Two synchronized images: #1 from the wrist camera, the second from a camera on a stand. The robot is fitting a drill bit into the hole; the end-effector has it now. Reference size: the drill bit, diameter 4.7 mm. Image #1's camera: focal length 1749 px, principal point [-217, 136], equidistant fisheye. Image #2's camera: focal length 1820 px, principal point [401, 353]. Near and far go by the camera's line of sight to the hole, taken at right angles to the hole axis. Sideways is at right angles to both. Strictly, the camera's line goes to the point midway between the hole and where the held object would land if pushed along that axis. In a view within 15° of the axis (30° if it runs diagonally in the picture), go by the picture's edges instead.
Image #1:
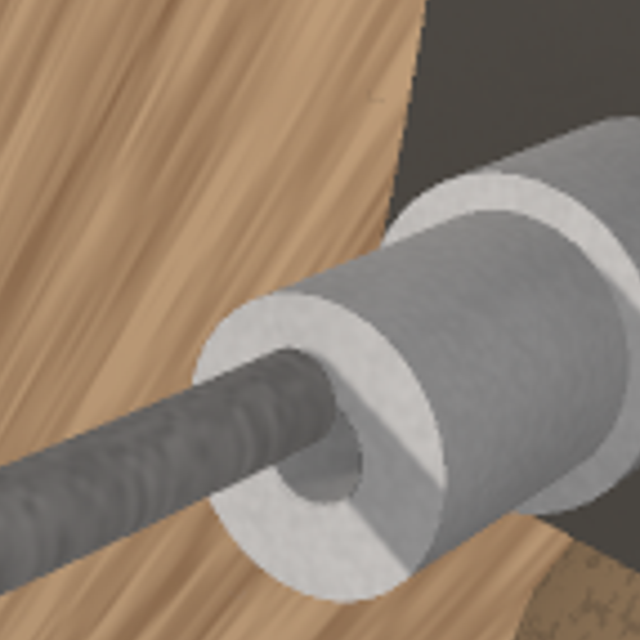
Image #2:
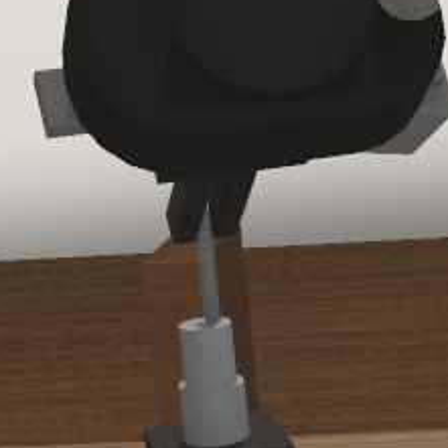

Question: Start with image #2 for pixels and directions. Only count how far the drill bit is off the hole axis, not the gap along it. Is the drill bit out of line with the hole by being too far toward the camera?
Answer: No

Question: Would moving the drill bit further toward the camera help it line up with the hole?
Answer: Yes

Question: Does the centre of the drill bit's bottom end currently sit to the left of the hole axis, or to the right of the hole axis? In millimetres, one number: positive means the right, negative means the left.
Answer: 2.5
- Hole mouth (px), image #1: [310, 450]
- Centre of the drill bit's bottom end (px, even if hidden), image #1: [301, 393]
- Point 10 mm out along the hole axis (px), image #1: [170, 520]
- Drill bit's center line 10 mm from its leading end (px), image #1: [159, 459]
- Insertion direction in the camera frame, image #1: [0.80, -0.18, 0.57]
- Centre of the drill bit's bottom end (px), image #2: [212, 321]
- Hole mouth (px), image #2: [204, 323]
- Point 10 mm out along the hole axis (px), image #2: [201, 290]
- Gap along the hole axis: 0.1 mm
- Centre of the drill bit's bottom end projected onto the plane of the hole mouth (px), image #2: [213, 321]
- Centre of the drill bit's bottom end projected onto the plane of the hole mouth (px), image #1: [303, 392]
